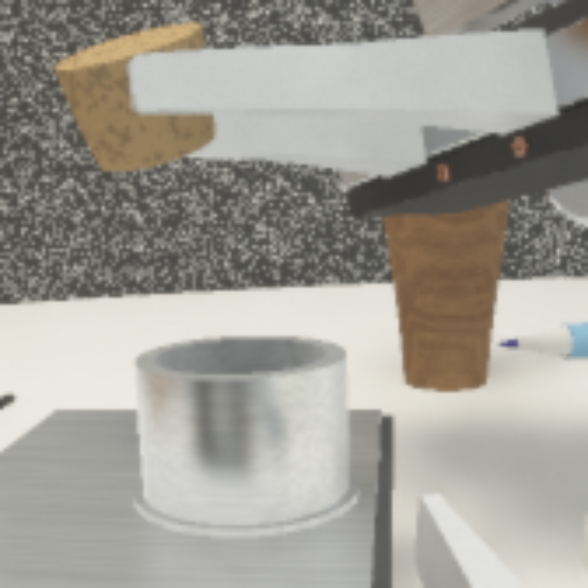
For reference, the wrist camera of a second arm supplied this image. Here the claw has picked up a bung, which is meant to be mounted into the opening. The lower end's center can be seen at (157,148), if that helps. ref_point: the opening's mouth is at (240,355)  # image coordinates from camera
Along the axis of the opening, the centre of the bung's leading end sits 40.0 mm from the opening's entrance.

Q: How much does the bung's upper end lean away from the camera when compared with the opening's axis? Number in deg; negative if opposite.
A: -18
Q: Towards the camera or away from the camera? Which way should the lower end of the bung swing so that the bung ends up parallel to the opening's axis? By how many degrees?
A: Towards, 18 deg
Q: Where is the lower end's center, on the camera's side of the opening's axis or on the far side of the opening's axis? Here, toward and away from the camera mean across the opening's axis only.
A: Far side
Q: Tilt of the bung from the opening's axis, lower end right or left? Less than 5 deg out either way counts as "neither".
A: Right
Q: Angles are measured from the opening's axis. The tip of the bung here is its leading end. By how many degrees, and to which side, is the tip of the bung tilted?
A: 12° to the right
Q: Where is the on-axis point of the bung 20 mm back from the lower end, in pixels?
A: (133,65)
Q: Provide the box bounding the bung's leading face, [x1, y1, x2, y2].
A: [100, 127, 215, 172]
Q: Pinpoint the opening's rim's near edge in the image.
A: (245,374)
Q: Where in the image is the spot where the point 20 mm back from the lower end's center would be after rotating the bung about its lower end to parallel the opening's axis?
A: (153,61)
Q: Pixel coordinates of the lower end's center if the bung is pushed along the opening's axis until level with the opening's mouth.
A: (166,322)
